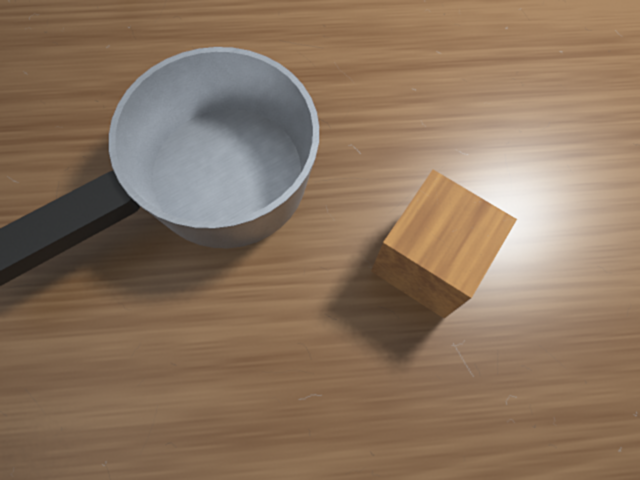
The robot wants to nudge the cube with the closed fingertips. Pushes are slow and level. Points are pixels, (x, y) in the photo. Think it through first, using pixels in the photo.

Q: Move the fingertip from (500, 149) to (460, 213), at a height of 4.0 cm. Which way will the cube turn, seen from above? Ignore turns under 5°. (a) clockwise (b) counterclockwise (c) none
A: Center of mass: (438, 247)
Looking along the push, its line passes 0.1 cm right of the center of mass.
That leaves almost no lever to turn it.
Answer: c
